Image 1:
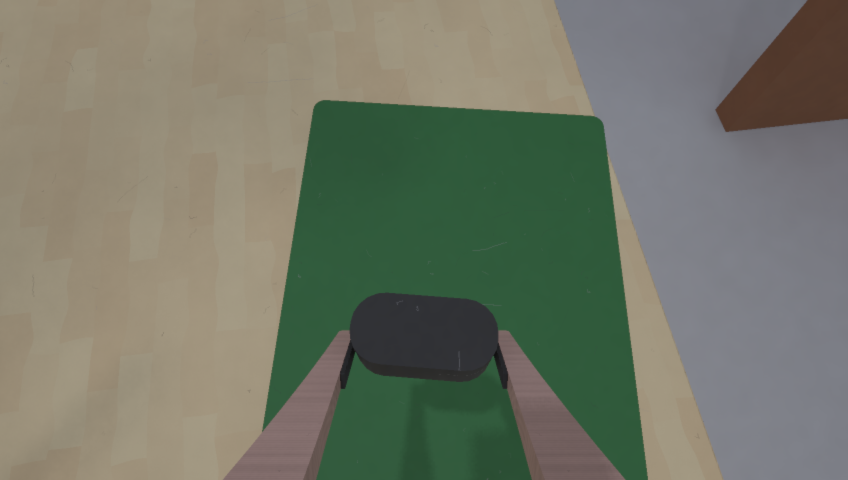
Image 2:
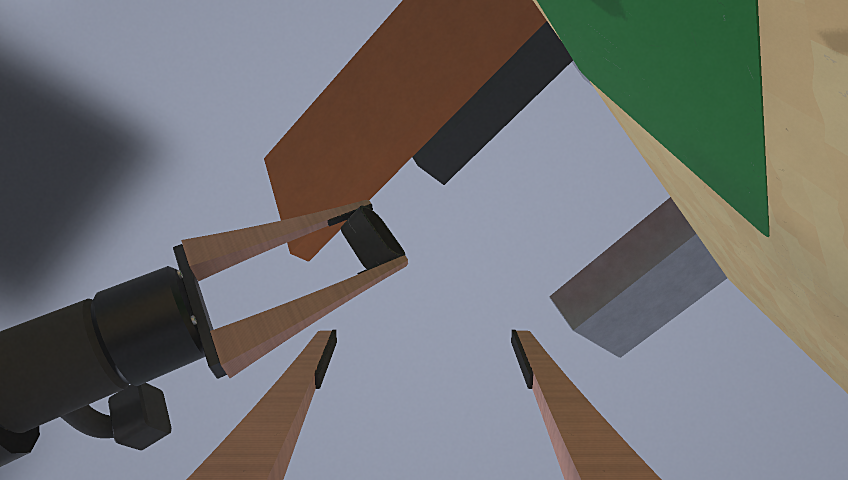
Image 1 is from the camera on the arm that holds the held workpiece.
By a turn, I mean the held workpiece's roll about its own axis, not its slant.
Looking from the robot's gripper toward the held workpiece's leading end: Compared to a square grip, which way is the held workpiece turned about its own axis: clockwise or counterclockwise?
Clockwise

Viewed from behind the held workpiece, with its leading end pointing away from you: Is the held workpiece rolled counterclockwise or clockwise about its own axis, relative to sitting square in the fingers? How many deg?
5° clockwise

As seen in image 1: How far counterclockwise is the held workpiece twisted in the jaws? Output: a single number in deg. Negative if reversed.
-5
